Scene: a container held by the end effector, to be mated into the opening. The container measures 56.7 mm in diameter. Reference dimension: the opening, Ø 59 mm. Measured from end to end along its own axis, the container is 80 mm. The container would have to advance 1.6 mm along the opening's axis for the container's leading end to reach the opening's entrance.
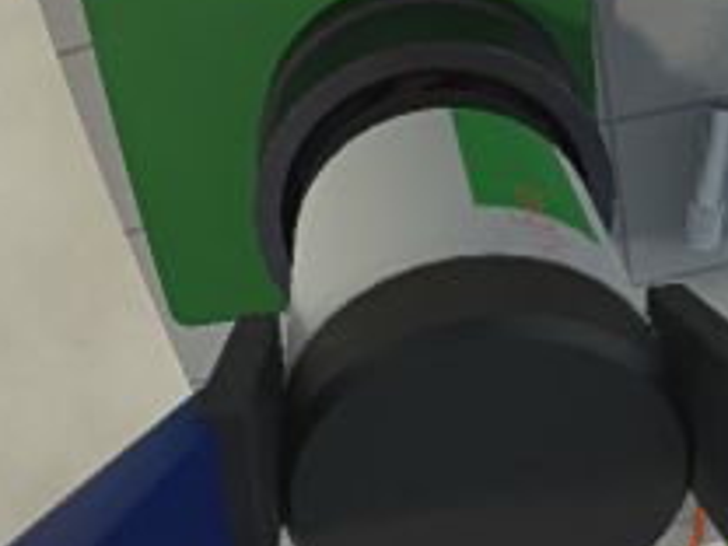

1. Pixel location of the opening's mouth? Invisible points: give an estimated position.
(437, 217)
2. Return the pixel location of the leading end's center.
(440, 219)
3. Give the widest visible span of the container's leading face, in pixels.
262 px
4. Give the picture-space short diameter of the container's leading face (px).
230 px
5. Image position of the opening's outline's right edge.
(580, 192)
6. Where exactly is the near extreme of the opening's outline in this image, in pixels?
(412, 81)
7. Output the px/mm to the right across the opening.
5.0
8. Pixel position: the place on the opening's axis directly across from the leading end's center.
(437, 220)
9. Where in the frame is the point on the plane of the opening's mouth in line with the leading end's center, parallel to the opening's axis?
(440, 215)
